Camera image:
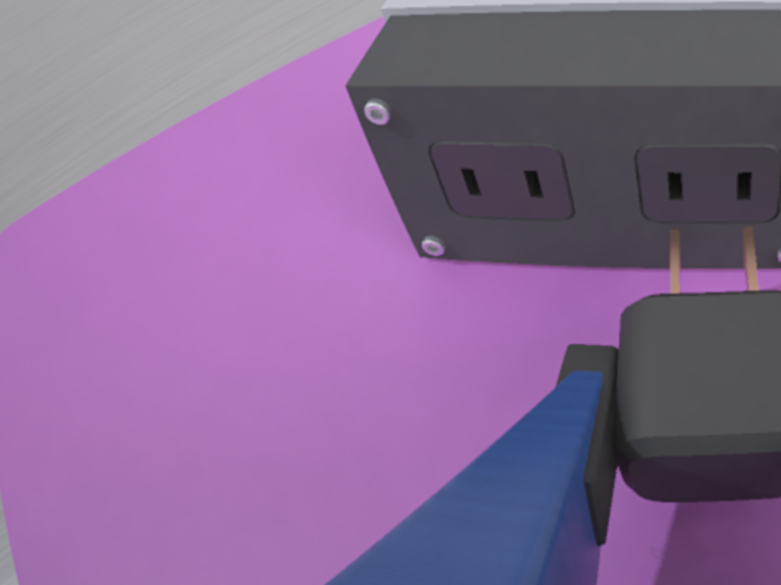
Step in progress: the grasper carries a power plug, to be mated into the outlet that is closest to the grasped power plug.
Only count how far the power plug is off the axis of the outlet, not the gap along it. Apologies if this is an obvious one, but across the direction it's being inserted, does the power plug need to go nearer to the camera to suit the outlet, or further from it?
nearer
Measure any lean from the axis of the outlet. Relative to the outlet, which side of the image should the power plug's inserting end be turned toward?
Right
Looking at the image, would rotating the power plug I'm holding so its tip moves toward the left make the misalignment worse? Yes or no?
Yes
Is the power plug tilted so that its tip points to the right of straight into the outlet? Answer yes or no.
no
